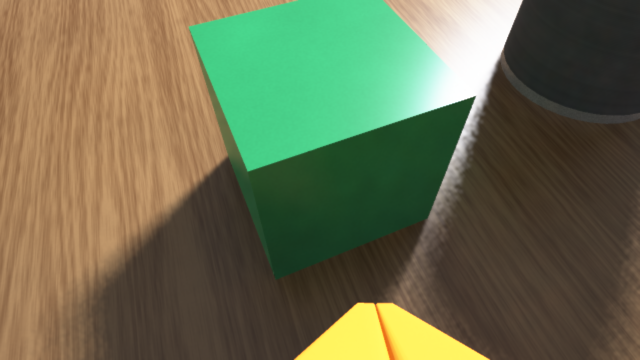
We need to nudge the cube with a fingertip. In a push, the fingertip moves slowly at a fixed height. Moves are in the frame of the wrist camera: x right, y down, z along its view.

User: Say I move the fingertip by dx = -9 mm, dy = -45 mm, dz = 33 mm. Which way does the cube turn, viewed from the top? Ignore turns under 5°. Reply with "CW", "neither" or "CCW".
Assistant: neither

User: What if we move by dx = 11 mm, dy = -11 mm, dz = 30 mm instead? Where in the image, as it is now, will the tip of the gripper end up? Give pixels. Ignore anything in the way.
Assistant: [397, 255]

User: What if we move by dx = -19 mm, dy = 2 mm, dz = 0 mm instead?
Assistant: [282, 341]

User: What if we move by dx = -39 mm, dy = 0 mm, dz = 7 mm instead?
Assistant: [202, 321]
